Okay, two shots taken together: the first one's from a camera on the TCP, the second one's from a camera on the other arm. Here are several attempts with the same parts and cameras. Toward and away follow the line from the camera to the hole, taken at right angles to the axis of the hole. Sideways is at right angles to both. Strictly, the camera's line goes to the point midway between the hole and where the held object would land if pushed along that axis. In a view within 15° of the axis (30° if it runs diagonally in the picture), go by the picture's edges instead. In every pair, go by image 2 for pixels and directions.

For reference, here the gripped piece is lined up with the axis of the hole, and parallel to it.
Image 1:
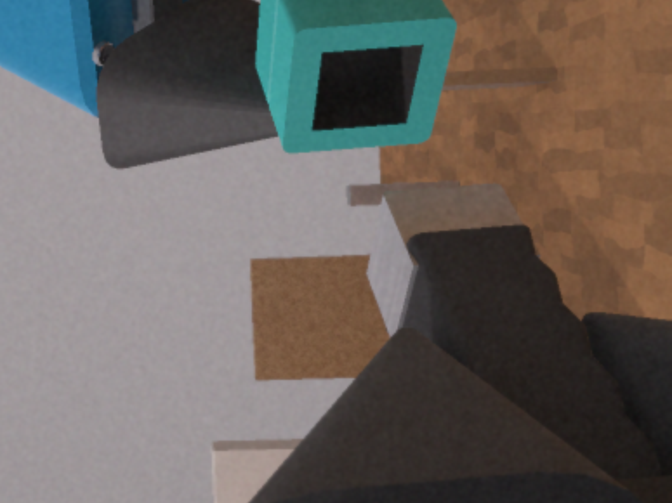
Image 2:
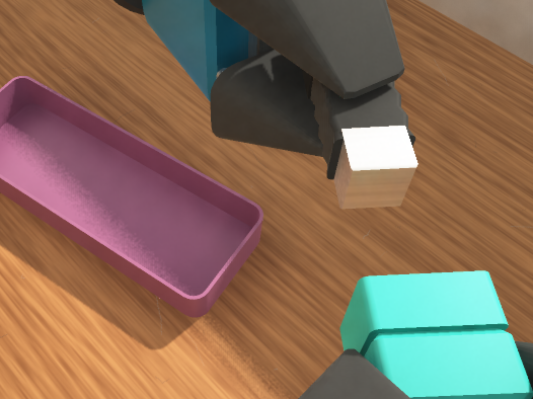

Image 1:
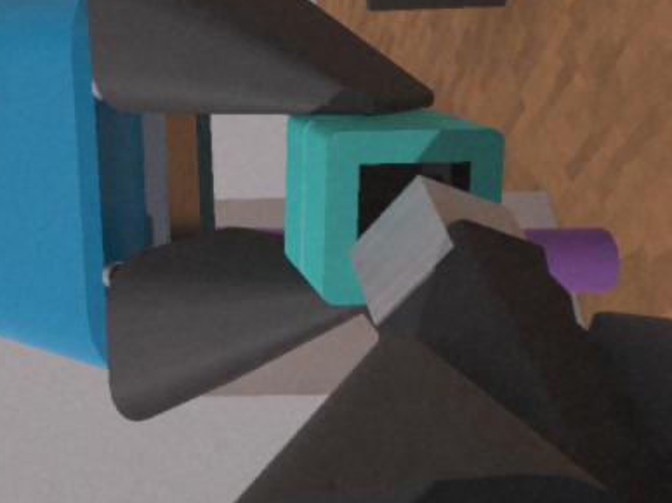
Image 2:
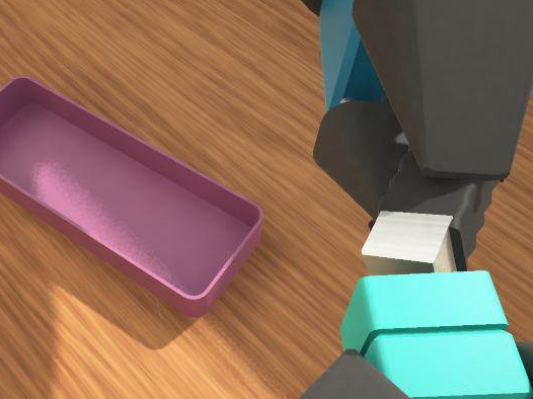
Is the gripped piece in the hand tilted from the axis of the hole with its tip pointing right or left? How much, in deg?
Left, 29°
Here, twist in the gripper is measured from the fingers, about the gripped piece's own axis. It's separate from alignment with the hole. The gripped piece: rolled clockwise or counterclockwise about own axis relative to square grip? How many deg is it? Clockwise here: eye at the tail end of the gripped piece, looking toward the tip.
Clockwise, 29°
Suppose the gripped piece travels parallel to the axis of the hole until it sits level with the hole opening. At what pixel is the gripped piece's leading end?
(408, 303)
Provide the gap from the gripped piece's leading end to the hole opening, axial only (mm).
5.0 mm

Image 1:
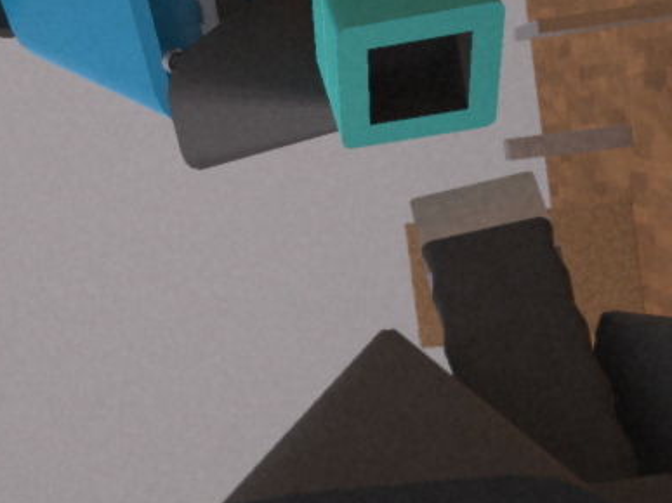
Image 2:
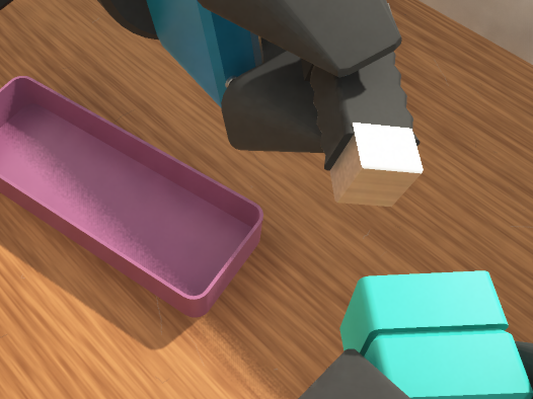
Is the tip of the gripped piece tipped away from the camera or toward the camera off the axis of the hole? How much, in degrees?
Away, 5°
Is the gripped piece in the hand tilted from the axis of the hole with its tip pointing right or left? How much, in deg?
Left, 2°
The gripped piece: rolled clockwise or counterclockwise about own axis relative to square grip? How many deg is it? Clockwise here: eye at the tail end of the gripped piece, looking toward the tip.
Counterclockwise, 22°
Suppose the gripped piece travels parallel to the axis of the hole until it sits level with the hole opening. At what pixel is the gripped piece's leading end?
(408, 303)
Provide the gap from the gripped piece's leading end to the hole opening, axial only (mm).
29.3 mm
